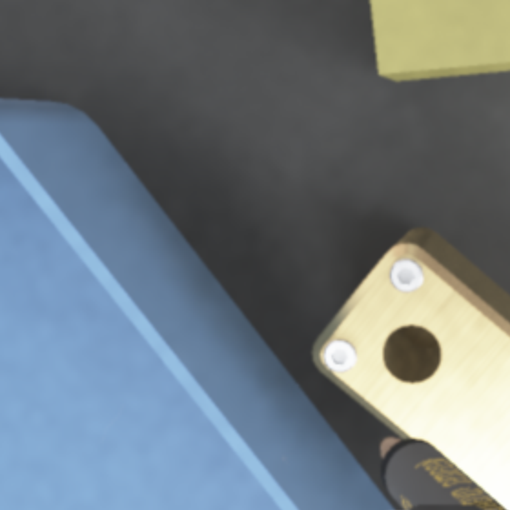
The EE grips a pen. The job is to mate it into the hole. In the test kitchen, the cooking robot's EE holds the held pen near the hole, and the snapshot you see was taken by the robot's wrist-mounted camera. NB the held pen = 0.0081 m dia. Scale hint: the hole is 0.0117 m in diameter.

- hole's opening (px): (412, 354)
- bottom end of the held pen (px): (382, 440)
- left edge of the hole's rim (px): (382, 354)
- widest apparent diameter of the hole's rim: 60 px
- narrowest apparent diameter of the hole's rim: 59 px
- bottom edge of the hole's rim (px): (412, 383)
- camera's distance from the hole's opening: 26.0 cm
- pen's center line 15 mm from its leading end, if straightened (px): (371, 467)
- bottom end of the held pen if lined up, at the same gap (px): (366, 453)
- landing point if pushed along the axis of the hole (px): (423, 344)
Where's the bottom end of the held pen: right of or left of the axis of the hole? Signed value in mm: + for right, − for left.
+2.2
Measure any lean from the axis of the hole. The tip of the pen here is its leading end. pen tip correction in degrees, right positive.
18
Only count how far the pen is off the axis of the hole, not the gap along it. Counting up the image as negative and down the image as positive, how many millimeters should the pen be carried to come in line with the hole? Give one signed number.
+1.9 mm
